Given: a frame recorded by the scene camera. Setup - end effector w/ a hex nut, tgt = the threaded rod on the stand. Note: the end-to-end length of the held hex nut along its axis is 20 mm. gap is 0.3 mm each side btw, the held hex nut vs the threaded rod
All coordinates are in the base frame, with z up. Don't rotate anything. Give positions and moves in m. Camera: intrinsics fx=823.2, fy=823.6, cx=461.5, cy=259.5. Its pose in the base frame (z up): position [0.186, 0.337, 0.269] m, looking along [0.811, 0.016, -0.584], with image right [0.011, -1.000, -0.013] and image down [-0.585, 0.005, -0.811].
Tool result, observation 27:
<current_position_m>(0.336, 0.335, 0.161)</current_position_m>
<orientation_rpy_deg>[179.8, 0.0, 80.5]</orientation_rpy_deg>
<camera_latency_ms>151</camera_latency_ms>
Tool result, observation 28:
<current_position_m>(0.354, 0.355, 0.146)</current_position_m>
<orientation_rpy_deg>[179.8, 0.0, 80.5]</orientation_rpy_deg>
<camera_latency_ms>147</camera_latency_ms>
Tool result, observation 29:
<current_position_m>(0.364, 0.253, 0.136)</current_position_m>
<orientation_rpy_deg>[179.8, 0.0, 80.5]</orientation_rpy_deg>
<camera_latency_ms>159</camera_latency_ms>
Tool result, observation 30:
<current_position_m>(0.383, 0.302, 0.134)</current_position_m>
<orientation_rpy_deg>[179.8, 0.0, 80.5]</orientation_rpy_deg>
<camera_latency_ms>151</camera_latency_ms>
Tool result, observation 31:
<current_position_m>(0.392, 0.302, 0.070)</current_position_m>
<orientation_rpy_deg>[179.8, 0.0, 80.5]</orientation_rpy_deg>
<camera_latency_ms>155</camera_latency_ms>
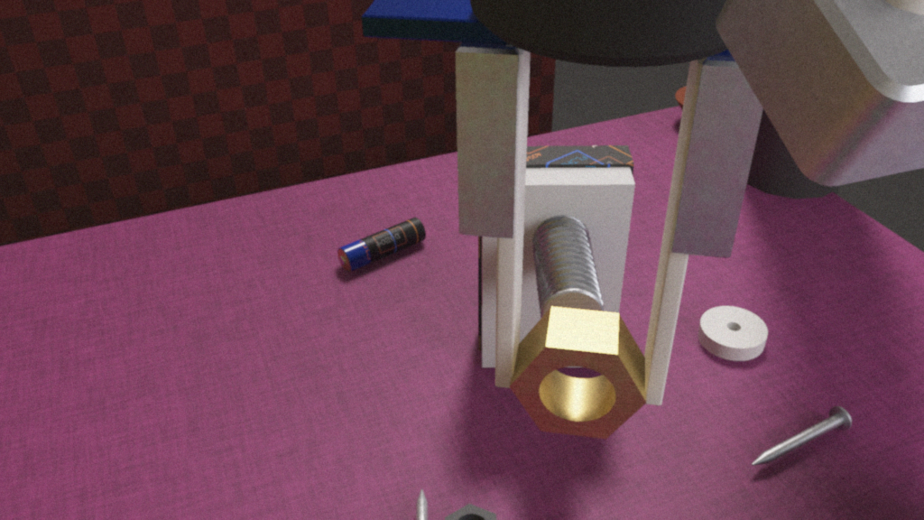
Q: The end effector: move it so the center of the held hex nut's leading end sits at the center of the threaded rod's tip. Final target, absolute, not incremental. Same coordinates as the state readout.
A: (0.413, 0.303, 0.069)
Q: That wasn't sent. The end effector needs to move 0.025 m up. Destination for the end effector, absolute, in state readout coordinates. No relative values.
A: (0.392, 0.302, 0.095)
